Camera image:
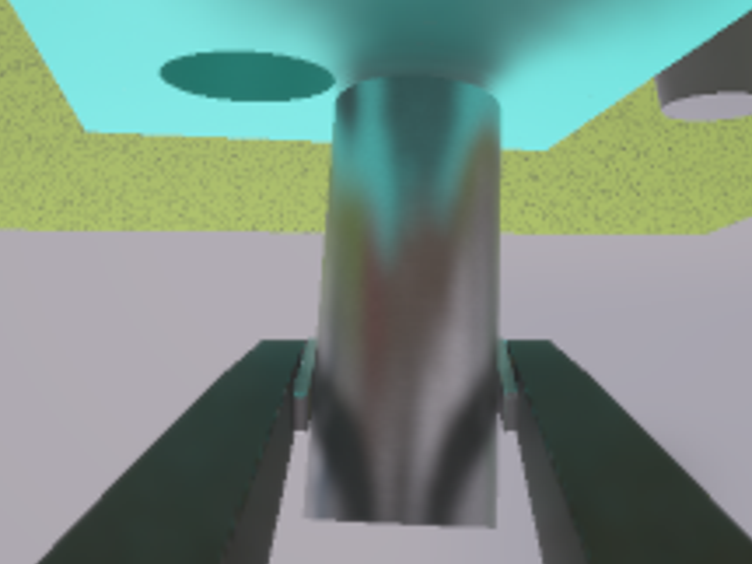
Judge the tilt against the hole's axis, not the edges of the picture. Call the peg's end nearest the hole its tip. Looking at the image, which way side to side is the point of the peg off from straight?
Right
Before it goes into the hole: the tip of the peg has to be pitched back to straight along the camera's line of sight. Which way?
Toward the lens
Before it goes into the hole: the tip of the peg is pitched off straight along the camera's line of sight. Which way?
Away from the lens
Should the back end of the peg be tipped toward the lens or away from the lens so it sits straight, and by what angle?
Away from the lens, 7.4°
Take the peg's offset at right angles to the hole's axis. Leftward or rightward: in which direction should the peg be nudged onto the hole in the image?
Leftward
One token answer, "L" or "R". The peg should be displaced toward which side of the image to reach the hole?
L
